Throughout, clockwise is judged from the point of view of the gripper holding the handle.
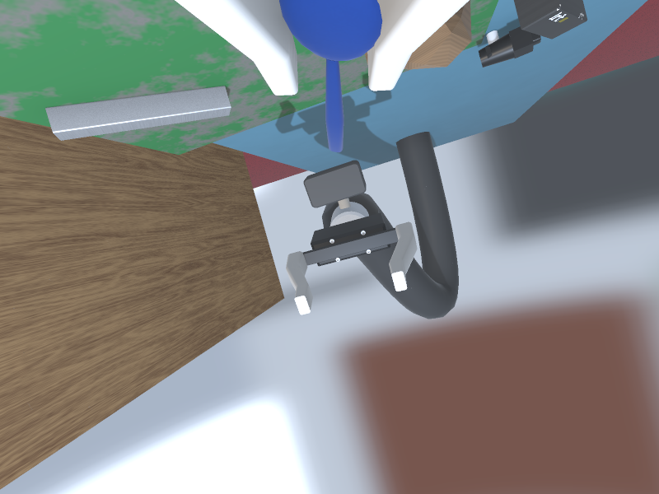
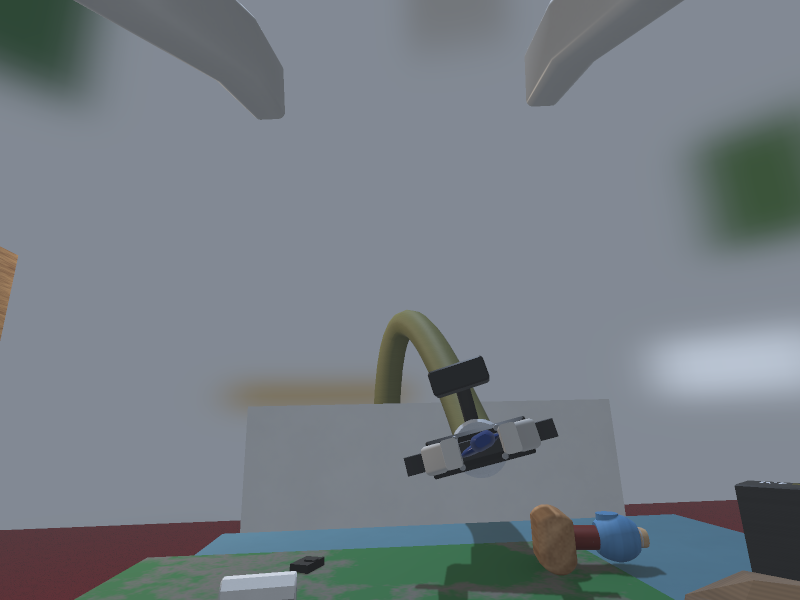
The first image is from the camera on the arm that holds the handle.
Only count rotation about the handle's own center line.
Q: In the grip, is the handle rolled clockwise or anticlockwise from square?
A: clockwise

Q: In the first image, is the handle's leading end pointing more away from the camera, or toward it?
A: away
